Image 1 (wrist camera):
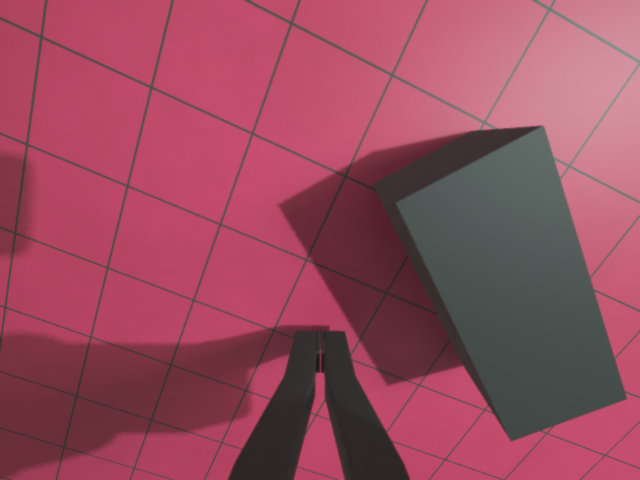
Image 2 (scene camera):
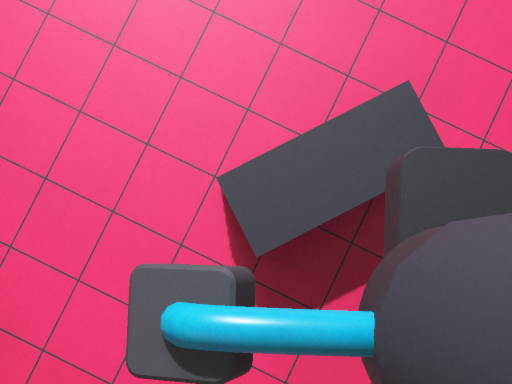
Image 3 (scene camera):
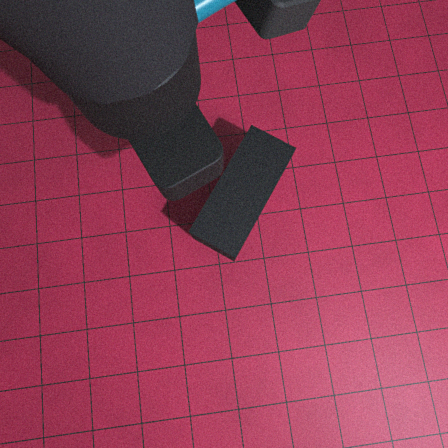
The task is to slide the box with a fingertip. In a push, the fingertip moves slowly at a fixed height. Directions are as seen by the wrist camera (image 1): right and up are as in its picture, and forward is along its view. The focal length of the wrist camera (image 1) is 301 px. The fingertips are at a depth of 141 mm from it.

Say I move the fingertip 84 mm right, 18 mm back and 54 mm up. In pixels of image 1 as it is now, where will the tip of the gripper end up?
(525, 224)

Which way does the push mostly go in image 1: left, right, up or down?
right

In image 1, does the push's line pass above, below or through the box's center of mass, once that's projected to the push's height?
Above it

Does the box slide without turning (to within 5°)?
No.

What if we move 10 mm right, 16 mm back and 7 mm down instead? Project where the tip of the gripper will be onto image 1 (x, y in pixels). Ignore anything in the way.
(344, 370)

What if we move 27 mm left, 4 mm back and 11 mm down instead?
(260, 367)

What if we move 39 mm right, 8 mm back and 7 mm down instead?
(408, 361)
